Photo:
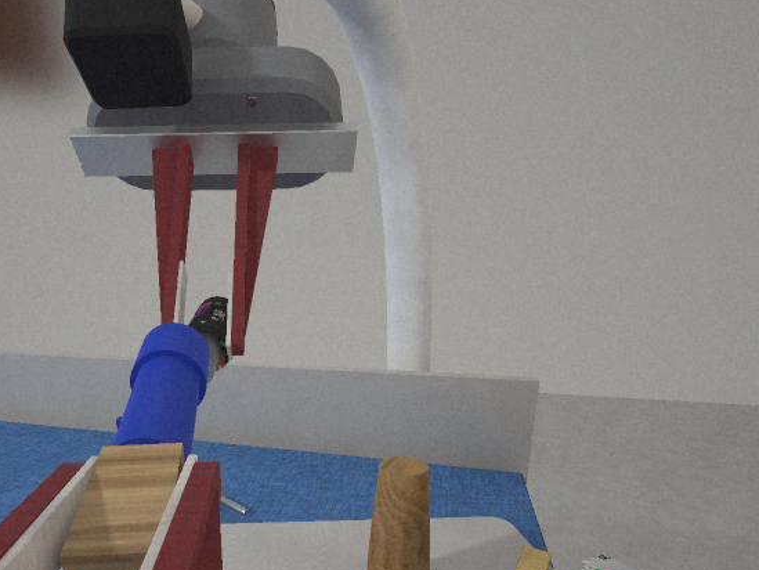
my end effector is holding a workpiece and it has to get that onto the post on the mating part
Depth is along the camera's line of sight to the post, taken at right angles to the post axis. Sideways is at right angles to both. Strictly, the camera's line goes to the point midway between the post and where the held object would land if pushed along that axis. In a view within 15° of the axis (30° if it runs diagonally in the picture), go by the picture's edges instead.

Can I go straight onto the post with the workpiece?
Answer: Not yet. Tilt the workpiece's back end 7 deg left and 5 deg closer to the camera, pivoting on its leading end. Move the workpiece 7.6 mm right and 9.4 mm farther from the camera. Then push it straight on.
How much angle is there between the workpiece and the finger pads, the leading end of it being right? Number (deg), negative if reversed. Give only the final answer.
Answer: -4
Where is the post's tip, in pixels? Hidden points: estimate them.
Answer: [196, 369]
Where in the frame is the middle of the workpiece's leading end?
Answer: [175, 354]
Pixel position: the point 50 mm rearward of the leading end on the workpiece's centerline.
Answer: [150, 458]
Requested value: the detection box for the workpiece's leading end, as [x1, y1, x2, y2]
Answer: [141, 322, 209, 383]
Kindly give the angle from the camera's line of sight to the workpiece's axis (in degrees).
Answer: 26 deg
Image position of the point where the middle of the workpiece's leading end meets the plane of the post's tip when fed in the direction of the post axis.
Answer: [187, 334]
